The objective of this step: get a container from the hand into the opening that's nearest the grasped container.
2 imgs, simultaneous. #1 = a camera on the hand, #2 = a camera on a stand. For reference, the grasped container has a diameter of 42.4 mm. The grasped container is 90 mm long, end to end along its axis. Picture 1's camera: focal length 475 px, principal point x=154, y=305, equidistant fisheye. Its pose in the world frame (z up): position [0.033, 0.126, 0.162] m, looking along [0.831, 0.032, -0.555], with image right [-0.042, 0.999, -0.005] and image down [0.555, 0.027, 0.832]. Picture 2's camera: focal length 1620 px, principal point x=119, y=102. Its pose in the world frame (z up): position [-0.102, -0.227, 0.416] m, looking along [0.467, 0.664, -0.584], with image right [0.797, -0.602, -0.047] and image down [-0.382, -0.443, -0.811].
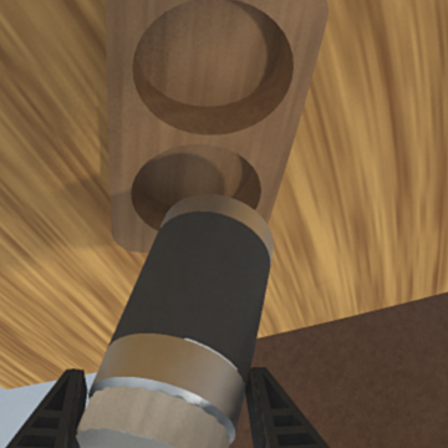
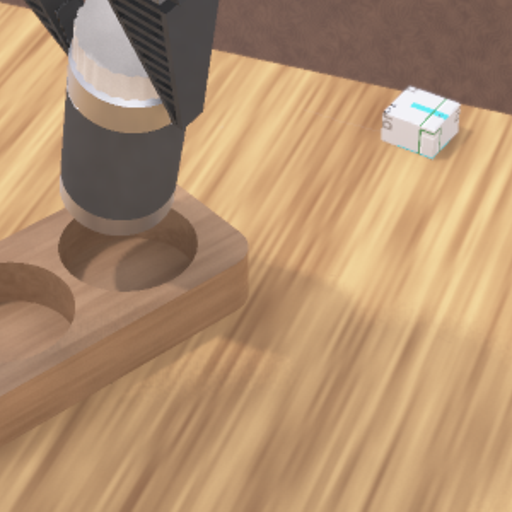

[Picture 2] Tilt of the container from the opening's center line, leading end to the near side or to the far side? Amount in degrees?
far side, 16.2°
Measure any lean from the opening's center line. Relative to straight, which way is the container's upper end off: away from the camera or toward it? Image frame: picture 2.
Its upper end is off toward the camera.
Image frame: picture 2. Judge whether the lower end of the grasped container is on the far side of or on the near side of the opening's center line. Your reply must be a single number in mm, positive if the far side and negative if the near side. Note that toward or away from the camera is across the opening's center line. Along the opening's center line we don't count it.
+6.8
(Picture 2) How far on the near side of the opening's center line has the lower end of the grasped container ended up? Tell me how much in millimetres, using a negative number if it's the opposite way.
-6.8
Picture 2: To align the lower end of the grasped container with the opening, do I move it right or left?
right
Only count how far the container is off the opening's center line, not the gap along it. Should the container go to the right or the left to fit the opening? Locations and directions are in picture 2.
It should go to the right.
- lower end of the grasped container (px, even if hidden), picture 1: x=218, y=237
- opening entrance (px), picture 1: x=196, y=196
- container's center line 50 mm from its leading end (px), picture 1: x=184, y=344
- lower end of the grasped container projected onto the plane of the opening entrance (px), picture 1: x=213, y=199
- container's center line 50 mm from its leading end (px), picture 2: x=126, y=106
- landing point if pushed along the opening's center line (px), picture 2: x=119, y=232
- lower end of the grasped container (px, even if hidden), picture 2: x=116, y=190
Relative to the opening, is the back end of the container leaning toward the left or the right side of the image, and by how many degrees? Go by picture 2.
Toward the right side, 6.0 degrees
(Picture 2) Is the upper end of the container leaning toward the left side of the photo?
No
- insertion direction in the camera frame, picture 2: [0.05, 0.81, 0.58]
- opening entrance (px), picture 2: x=127, y=244
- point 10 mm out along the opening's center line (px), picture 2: x=126, y=223
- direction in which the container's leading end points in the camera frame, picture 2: [-0.07, 0.62, 0.78]
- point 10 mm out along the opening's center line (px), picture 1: x=197, y=213
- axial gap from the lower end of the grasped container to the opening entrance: 20.2 mm
